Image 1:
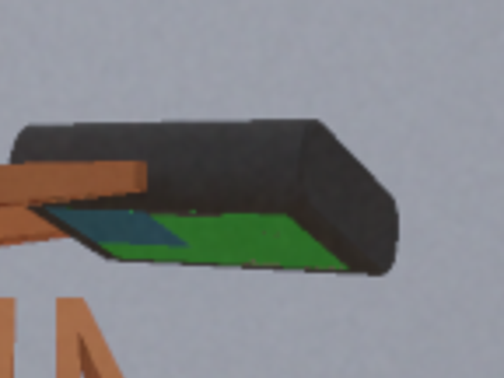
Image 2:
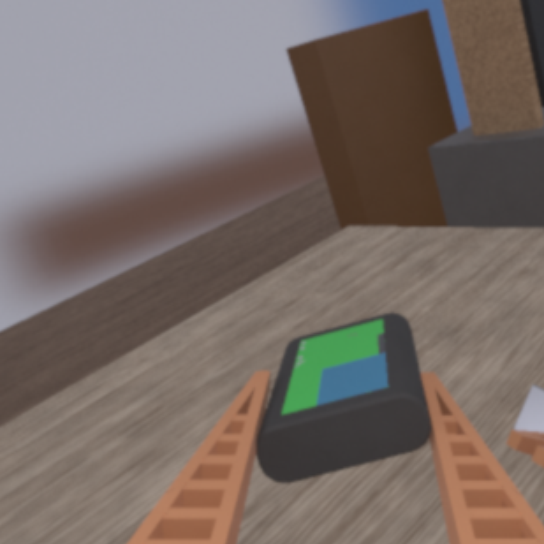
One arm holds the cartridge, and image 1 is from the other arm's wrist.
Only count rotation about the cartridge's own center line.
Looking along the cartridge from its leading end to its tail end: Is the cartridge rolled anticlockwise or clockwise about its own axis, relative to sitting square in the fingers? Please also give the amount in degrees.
clockwise, 17 deg
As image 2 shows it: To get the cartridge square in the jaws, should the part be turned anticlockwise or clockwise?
clockwise
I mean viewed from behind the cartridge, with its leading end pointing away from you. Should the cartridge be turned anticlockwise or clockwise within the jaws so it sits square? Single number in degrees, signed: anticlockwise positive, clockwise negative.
-17
